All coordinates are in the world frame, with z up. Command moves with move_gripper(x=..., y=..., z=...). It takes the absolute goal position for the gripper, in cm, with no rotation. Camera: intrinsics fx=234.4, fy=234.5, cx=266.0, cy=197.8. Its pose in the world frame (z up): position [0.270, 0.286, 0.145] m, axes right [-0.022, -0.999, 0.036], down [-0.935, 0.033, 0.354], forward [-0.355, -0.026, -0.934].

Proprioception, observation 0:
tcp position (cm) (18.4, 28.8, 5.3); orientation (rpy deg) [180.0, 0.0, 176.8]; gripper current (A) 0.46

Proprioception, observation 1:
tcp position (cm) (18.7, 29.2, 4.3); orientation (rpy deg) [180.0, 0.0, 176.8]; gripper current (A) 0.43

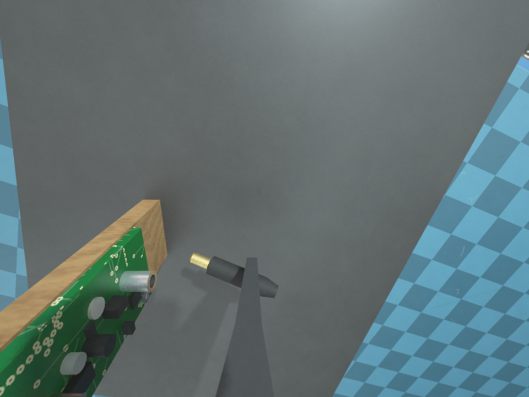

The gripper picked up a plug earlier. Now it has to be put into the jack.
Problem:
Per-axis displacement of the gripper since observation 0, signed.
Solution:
(0.3, 0.4, -1.0)
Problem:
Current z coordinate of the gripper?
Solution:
4.3 cm
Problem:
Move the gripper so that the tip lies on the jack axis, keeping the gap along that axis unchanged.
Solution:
move_gripper(x=18.7, y=29.2, z=6.2)
